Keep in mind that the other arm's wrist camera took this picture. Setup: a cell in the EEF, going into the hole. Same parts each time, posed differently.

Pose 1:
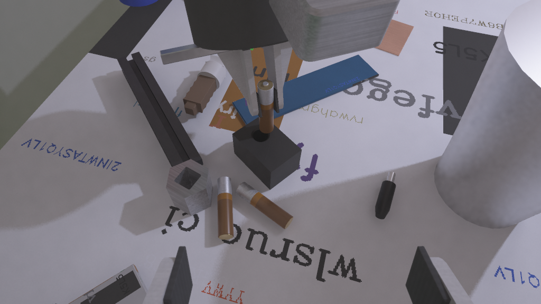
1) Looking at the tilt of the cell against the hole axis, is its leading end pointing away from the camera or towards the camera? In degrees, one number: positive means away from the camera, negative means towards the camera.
-1
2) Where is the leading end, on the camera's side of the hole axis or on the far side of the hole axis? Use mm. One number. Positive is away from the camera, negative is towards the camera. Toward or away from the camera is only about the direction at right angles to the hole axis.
6
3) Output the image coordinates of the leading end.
[266, 128]
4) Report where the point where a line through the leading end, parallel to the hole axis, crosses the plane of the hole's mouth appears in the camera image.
[266, 128]

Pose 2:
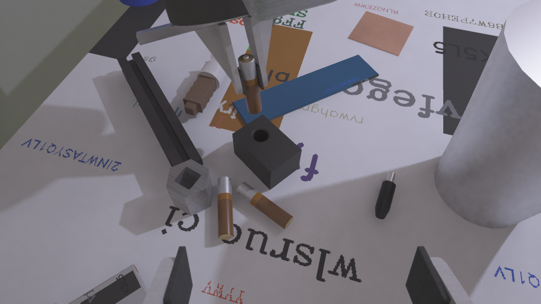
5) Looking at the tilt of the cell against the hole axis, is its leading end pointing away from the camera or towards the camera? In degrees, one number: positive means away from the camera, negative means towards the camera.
-6
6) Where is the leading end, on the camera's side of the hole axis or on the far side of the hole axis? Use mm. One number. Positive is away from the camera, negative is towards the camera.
14
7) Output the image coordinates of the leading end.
[255, 109]
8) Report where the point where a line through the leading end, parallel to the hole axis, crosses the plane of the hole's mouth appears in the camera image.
[255, 120]

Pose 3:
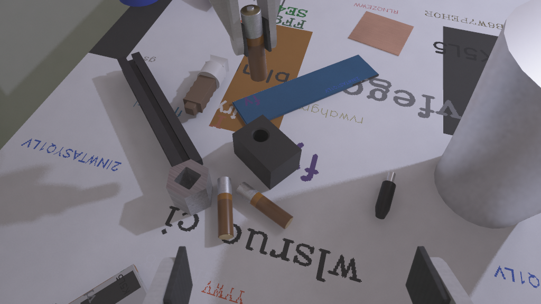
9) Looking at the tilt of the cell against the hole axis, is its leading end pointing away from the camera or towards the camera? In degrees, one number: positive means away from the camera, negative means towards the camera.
-2
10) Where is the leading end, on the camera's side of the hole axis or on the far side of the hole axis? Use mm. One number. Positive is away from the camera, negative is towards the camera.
3
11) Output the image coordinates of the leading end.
[258, 76]
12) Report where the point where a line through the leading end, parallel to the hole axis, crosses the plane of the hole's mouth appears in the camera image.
[259, 131]

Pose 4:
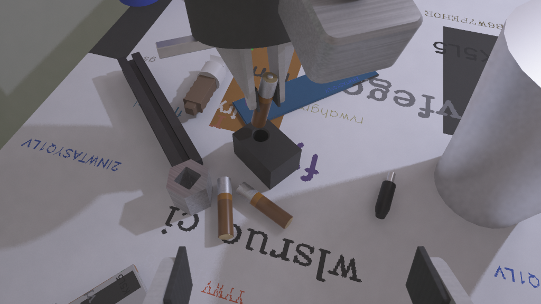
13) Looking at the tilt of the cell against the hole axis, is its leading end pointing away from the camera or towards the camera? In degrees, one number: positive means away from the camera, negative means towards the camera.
-1
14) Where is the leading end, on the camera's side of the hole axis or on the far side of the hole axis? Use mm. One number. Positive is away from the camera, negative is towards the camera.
5
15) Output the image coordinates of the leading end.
[258, 122]
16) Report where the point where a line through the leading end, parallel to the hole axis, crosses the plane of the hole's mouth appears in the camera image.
[258, 129]
